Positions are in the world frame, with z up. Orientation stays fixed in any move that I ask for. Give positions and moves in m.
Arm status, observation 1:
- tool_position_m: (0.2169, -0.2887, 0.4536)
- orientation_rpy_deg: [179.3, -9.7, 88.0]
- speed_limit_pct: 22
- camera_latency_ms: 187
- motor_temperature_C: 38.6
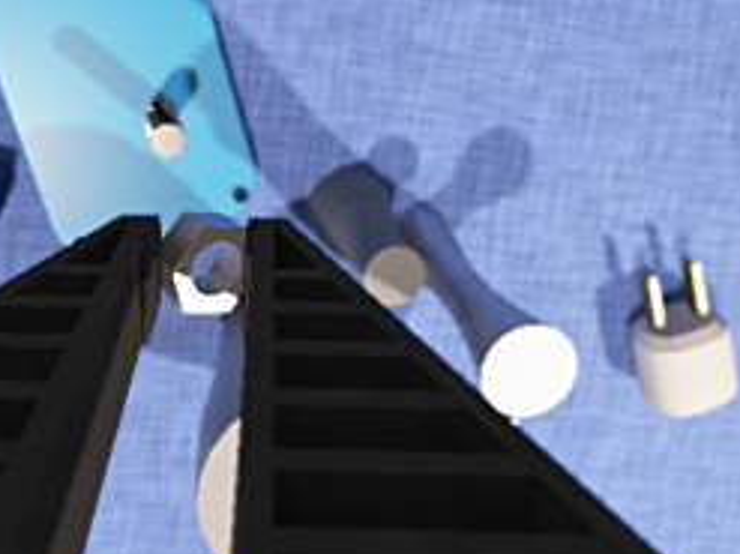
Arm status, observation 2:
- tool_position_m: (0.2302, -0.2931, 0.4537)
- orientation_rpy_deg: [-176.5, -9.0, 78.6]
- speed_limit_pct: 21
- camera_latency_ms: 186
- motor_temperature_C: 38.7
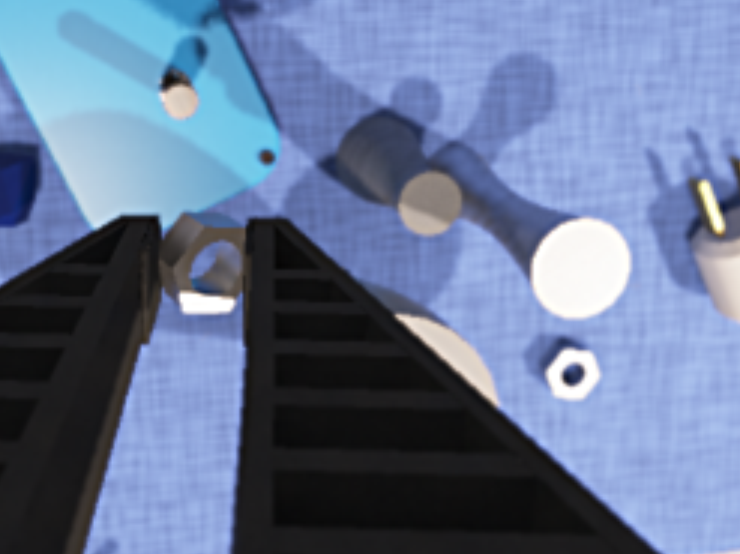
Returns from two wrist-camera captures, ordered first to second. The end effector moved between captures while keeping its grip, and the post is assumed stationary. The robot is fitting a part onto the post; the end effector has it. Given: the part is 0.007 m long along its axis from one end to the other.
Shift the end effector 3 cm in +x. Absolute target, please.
(0.2602, -0.2931, 0.4537)
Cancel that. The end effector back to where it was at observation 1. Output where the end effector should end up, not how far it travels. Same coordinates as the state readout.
(0.2169, -0.2887, 0.4536)
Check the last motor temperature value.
38.7 C
